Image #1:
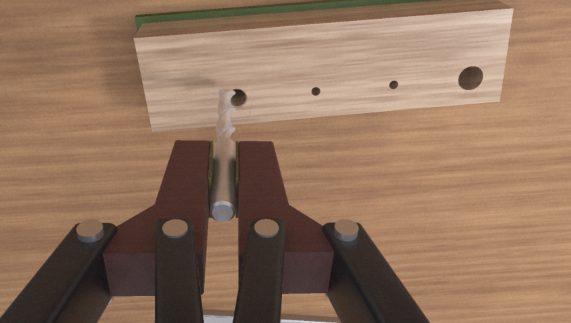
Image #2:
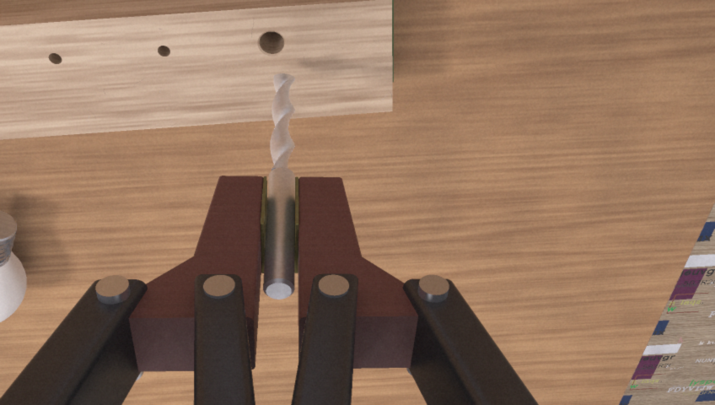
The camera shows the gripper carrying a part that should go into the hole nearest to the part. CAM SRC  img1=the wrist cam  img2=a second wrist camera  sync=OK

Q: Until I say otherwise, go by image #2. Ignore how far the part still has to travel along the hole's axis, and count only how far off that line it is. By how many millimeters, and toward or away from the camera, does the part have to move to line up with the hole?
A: 4.9 mm toward the camera.
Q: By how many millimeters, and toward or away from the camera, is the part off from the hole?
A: 4.9 mm away from the camera.
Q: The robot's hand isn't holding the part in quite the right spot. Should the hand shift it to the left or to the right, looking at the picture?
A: It should shift it to the left.
